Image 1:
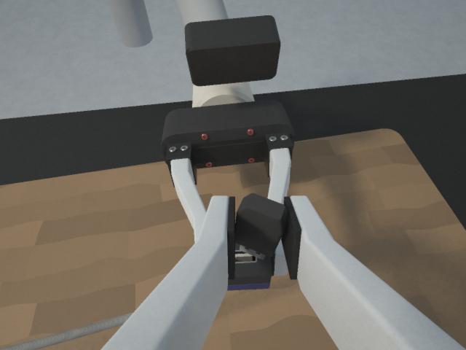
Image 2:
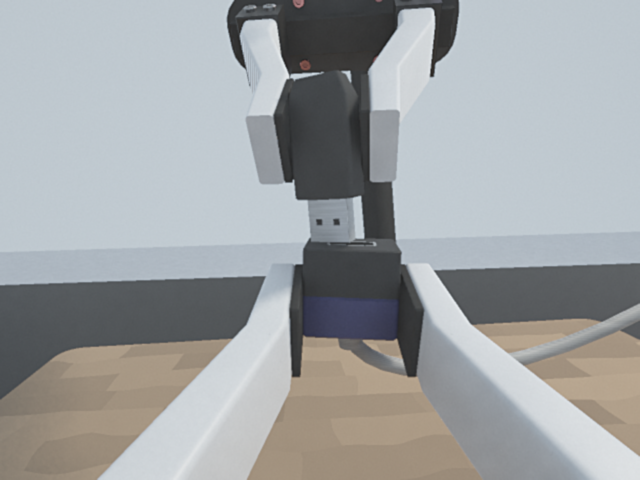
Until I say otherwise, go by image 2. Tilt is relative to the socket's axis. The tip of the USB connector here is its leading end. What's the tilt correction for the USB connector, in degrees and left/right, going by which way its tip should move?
6° left
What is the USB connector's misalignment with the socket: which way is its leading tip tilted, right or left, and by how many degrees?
Right, 6 degrees
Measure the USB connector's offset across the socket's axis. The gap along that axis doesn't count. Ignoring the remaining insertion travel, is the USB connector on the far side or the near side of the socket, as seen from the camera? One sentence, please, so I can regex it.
It is on the near side.
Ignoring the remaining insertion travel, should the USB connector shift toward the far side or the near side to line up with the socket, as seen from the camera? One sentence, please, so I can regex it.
It should shift toward the far side.
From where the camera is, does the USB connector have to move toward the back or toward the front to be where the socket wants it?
back
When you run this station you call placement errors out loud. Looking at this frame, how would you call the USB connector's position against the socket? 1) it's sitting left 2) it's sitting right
1
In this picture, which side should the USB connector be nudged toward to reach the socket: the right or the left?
It should be nudged toward the right.
